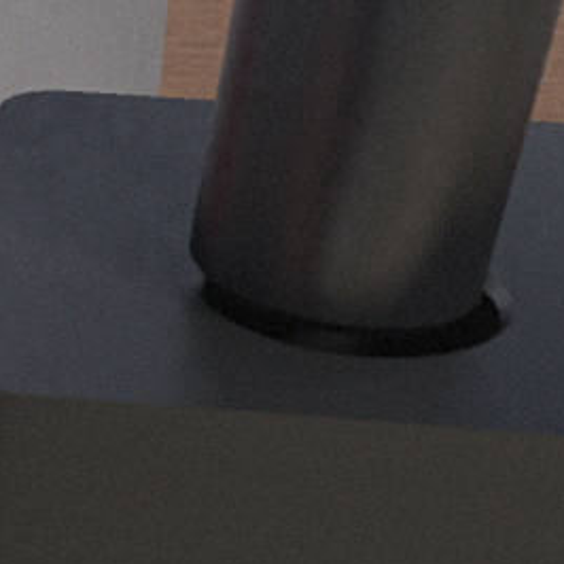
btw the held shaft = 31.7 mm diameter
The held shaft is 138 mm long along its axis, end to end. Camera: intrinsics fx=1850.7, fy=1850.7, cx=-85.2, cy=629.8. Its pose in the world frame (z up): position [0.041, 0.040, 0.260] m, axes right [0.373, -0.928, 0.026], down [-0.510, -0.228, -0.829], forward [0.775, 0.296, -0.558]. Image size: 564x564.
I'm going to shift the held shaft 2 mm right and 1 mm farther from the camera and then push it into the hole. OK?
Not yet. Tilt the held shaft's tail end 3° left, pivoting on its tip. Then make that move, and push it straight in.
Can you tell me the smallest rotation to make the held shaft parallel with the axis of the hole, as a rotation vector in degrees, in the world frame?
[-3, -2, 0]
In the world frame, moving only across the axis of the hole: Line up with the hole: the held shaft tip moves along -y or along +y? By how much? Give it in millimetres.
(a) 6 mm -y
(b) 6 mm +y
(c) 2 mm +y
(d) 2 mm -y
d
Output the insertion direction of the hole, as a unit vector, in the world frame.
[0.00, 0.00, -1.00]
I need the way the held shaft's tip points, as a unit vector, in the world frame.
[-0.03, 0.06, -1.00]
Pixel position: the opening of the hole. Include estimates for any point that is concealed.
(351, 289)
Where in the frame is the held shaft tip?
(330, 281)
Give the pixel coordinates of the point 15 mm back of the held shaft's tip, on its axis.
(360, 147)
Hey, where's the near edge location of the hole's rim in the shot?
(342, 350)
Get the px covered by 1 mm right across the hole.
9.3
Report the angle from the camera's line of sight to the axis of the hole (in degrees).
67
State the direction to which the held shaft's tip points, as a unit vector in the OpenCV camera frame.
[-0.09, 0.83, 0.55]
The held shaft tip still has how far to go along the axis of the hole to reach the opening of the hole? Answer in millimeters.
1 mm
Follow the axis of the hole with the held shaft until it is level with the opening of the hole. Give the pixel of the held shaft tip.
(328, 290)
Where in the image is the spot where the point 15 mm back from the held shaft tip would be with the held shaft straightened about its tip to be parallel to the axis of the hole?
(351, 147)
